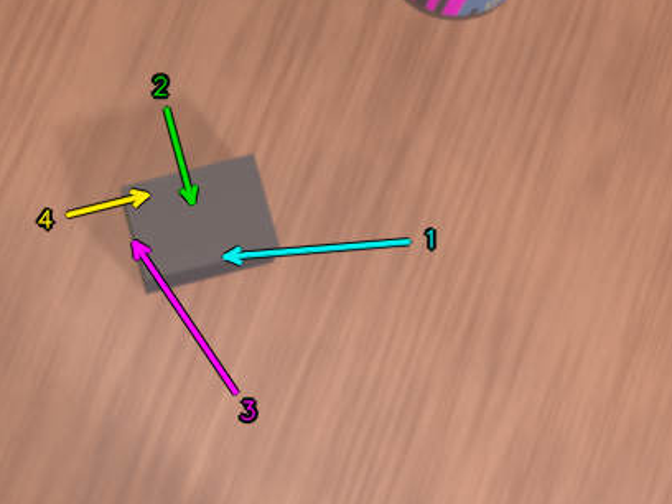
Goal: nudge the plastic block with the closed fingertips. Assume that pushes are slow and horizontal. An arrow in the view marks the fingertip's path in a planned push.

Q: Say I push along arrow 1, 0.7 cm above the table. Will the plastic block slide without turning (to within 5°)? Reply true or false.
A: false
